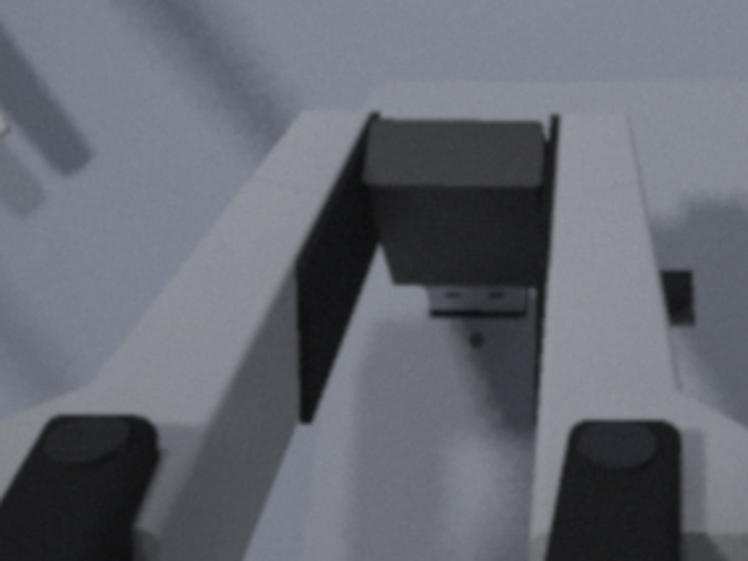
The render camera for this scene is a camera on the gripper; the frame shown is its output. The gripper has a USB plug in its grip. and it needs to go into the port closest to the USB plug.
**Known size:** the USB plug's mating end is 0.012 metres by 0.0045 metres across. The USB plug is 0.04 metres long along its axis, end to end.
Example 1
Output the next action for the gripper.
It's lined up and straight, so push it straight in.
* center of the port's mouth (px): (478, 298)
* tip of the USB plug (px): (478, 292)
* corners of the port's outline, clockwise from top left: (431, 279), (528, 278), (527, 318), (428, 318)
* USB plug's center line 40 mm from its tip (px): (455, 154)
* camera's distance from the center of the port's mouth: 16.6 cm
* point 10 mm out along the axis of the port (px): (472, 271)
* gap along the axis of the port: 2.5 mm
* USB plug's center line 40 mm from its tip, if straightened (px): (446, 160)
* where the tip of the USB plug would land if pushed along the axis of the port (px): (479, 299)
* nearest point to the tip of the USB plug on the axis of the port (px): (477, 292)
